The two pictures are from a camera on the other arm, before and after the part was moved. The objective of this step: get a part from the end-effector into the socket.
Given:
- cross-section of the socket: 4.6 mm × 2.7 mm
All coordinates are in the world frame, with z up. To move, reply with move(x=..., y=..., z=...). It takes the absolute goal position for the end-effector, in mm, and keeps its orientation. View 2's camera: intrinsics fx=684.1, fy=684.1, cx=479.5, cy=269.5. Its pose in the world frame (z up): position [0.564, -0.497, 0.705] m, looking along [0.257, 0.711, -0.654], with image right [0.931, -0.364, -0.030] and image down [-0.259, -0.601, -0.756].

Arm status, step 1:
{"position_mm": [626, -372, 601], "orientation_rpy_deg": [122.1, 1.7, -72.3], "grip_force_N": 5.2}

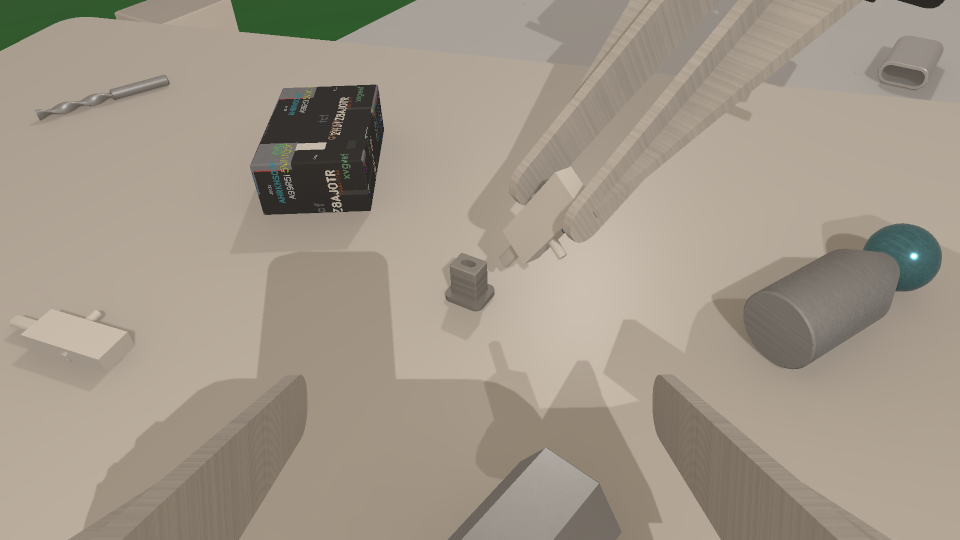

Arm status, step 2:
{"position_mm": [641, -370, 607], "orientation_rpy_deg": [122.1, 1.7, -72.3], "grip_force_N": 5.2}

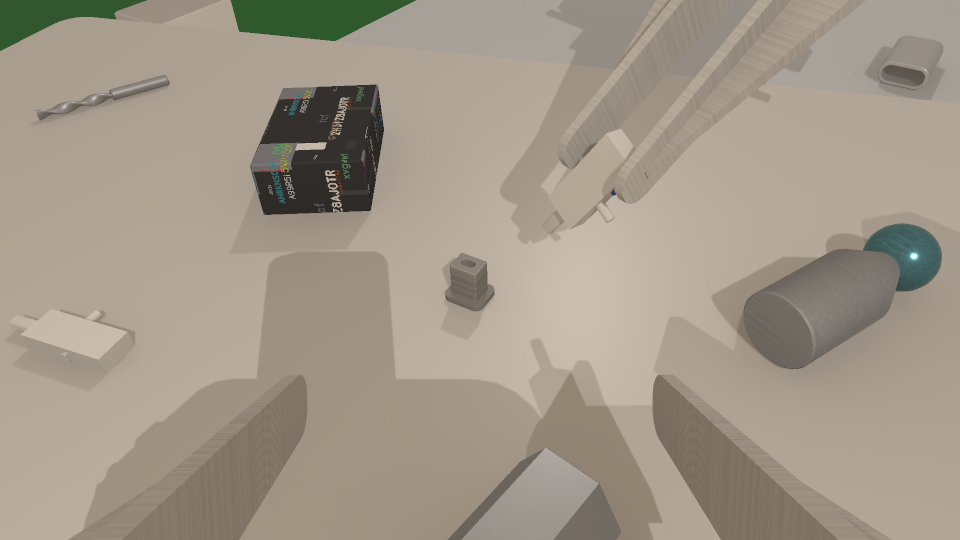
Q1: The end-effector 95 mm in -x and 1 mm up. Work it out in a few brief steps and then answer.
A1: Now at [641, -370, 607]
Move by [-95, 0, 1]
x: 641 - 95 = 546
y: -370 + 0 = -370
z: 607 + 1 = 608
Answer: move(x=546, y=-370, z=608)

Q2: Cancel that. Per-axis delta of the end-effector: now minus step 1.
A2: [15, 2, 6]
